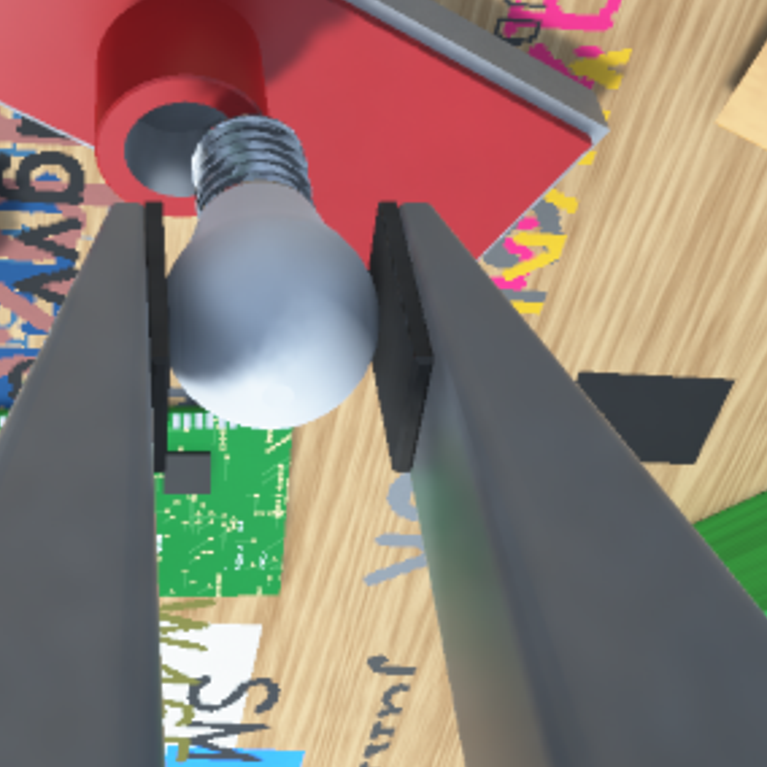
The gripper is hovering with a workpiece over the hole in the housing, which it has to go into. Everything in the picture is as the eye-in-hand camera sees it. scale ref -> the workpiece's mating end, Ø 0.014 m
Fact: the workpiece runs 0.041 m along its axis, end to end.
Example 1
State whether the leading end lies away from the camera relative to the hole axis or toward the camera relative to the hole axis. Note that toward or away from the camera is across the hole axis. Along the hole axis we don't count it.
toward

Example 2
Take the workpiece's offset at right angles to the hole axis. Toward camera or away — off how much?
1.3 mm toward the camera.

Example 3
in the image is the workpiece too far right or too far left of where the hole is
too far right

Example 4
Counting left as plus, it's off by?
-7.9 mm

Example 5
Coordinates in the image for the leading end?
(248, 158)

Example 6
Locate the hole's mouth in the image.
(183, 150)

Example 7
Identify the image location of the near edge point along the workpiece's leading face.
(245, 113)

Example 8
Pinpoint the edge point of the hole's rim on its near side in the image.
(178, 102)

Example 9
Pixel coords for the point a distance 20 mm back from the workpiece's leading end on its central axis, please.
(261, 264)

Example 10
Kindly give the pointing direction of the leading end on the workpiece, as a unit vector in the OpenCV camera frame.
[0.00, -0.64, 0.76]

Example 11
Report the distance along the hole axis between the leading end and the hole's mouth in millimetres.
4.4 mm

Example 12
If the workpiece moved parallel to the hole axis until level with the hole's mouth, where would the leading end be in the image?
(246, 136)
